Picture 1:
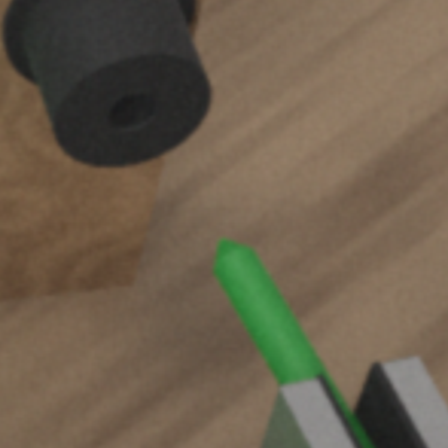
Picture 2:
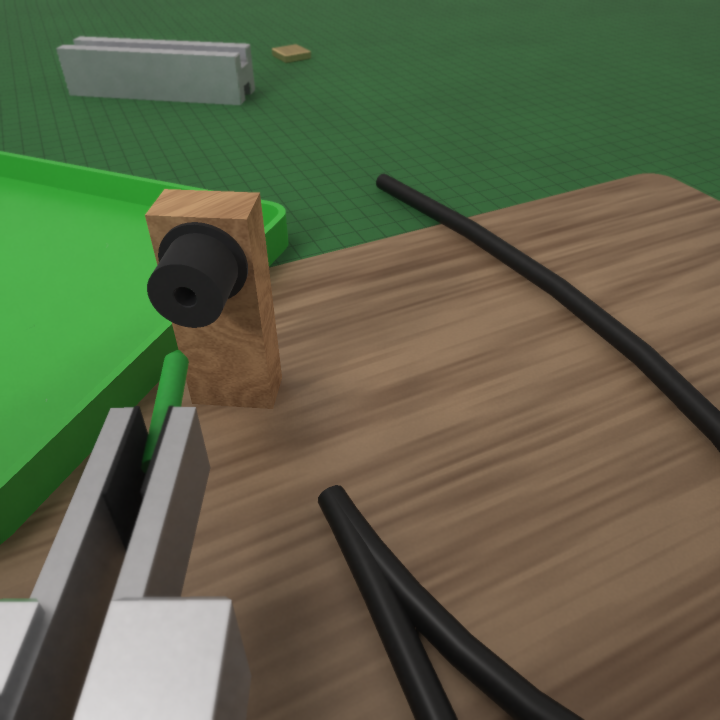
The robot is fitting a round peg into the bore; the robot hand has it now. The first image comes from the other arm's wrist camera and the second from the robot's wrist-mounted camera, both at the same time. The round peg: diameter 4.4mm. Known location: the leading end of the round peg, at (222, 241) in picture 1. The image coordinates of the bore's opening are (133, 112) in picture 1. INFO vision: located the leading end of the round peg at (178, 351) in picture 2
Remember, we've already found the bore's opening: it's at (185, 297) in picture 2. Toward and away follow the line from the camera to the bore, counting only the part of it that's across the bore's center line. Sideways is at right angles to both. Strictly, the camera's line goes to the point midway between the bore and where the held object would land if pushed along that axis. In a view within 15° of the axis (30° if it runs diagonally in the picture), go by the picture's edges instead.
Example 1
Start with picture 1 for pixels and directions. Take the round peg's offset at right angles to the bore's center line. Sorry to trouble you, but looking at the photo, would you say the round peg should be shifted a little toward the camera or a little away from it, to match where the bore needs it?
toward

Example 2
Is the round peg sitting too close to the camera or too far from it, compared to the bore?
Too far

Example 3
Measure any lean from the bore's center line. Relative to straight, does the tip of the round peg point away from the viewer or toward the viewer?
toward

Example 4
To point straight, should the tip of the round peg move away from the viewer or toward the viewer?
away

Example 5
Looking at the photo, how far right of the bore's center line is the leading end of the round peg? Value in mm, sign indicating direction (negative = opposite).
3.6

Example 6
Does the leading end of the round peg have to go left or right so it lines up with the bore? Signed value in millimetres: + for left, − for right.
3.6

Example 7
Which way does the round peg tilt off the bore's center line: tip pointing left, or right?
Left

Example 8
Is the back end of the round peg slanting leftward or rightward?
It slants rightward.

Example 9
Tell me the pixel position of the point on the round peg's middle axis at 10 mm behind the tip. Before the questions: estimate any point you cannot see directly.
(270, 323)

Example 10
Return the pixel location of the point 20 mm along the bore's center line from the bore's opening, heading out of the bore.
(190, 268)

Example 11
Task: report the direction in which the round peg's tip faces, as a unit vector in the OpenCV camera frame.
[-0.37, -0.77, 0.52]

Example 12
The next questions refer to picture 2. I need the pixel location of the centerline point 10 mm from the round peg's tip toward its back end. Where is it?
(171, 389)

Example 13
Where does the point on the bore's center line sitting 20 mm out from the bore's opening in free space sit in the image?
(151, 359)

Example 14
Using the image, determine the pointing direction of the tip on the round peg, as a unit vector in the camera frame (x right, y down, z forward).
[-0.08, -0.67, 0.74]

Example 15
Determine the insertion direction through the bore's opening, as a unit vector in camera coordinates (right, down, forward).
[0.10, -0.64, 0.76]

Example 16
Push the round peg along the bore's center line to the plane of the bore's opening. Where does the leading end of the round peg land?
(204, 299)

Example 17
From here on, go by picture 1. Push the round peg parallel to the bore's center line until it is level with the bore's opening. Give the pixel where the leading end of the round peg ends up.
(172, 111)
